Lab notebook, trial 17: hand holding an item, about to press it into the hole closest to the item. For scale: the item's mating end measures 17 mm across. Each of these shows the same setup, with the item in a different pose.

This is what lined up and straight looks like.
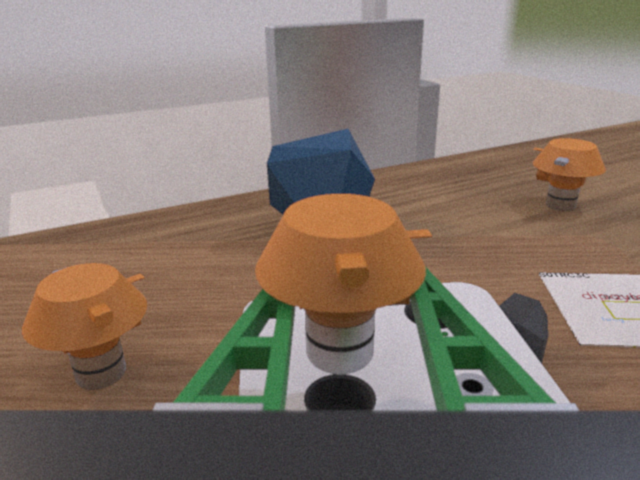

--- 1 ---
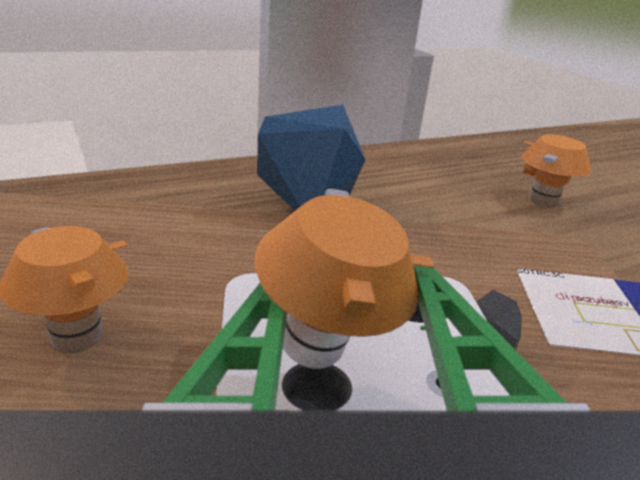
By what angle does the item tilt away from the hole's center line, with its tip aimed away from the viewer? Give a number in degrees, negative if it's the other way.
6.6
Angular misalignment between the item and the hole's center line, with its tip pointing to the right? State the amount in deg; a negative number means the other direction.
-10.4
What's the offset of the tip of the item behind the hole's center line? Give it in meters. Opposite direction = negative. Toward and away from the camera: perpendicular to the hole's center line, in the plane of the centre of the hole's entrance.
0.0014
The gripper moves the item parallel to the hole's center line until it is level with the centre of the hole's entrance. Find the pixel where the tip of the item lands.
[307, 380]
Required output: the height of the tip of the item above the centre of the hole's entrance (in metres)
0.0134

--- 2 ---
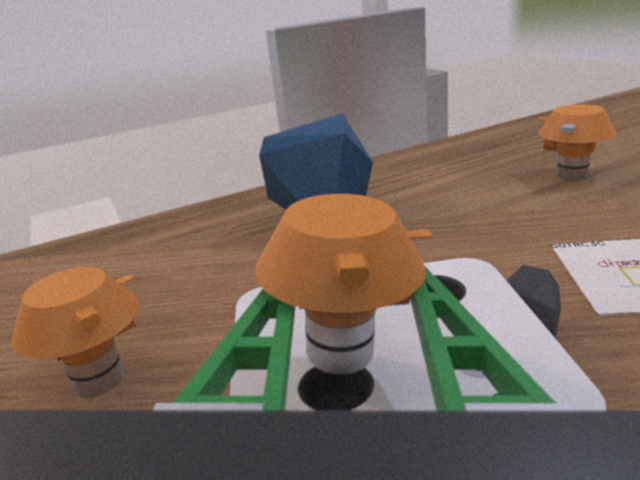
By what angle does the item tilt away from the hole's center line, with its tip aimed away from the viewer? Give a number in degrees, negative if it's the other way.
0.3
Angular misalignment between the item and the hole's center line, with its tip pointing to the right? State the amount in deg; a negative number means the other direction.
-5.1
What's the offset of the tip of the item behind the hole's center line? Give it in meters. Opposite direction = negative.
0.0050
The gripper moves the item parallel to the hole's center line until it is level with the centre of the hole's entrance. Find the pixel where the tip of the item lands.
[341, 371]
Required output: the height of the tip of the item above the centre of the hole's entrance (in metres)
0.0058

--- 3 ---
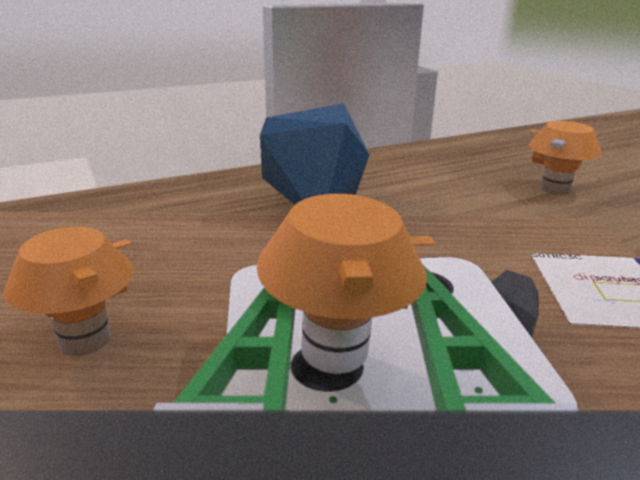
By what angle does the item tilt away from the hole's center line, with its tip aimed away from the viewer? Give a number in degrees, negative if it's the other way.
1.6
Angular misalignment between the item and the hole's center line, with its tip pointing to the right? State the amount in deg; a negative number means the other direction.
-2.1
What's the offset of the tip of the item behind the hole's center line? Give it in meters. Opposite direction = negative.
-0.0006
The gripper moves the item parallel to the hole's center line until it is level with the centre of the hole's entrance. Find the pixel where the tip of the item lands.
[334, 367]
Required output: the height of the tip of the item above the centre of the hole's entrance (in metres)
0.0054

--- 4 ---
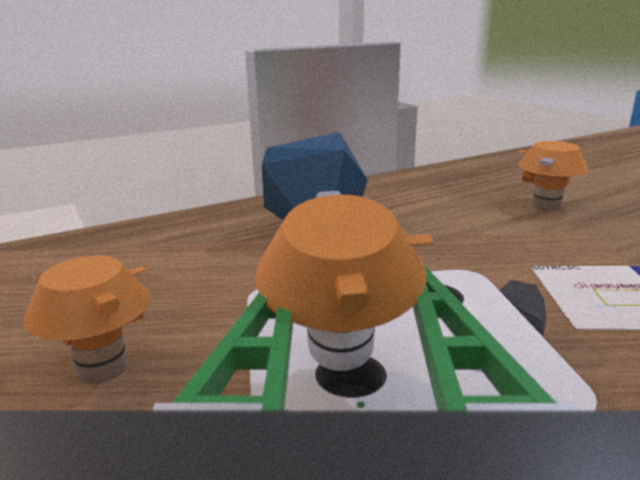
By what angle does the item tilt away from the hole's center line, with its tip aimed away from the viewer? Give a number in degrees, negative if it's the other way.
12.5
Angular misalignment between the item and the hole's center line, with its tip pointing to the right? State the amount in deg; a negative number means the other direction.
0.2
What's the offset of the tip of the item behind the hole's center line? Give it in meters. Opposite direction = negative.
-0.0006
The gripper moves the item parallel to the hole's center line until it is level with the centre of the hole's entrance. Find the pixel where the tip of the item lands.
[341, 375]
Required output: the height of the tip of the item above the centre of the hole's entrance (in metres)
0.0093

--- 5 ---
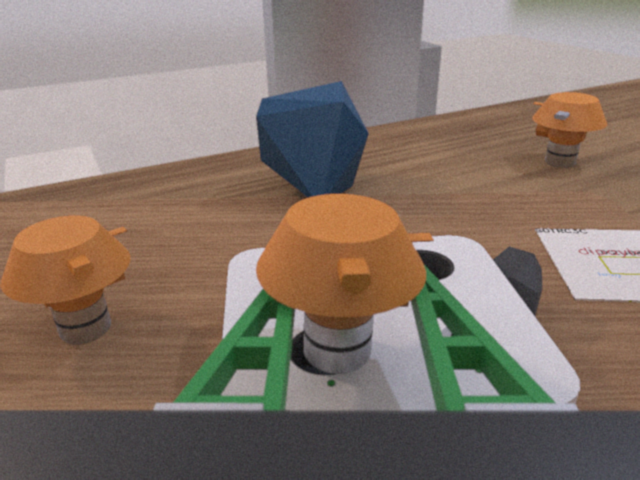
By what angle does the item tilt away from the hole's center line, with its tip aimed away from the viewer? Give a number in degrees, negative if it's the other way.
-1.3
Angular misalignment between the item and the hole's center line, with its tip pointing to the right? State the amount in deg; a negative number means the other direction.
-1.8
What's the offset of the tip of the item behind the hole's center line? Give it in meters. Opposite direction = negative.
-0.0016
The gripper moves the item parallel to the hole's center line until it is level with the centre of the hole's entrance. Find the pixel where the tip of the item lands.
[337, 353]
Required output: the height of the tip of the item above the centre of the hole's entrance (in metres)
0.0005

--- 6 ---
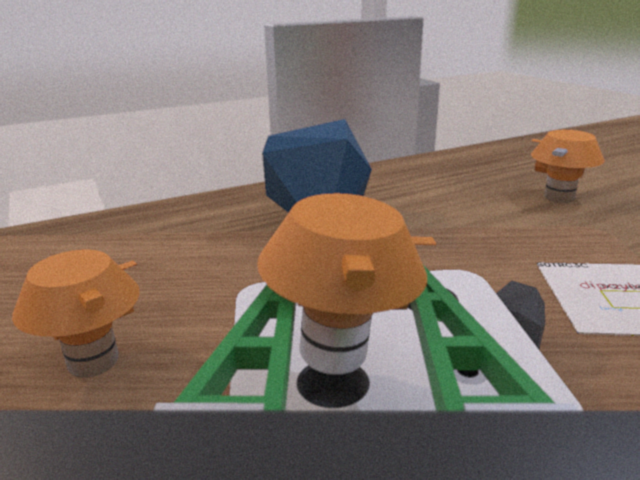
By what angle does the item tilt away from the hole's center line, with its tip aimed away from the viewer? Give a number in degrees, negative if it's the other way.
0.5
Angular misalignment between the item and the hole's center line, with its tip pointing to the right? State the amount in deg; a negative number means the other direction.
-5.3
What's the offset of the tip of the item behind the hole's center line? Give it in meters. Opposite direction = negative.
0.0000
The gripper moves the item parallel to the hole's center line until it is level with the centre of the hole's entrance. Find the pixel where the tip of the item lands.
[333, 381]
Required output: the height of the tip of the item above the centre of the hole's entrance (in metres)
0.0095

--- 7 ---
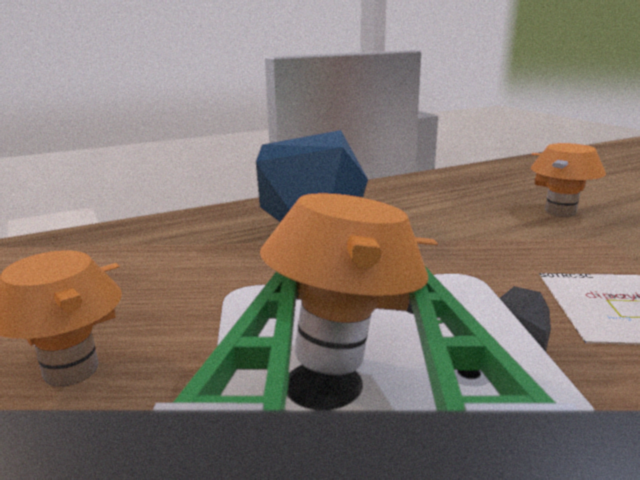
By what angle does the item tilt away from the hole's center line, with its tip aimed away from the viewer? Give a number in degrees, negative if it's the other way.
-5.7
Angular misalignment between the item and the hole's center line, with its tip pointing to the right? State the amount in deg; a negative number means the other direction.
-9.1
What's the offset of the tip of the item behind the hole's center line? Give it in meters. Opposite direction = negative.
0.0049
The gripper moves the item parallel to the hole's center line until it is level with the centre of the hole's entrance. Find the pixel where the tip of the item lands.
[328, 371]
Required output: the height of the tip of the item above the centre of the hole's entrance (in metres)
0.0042
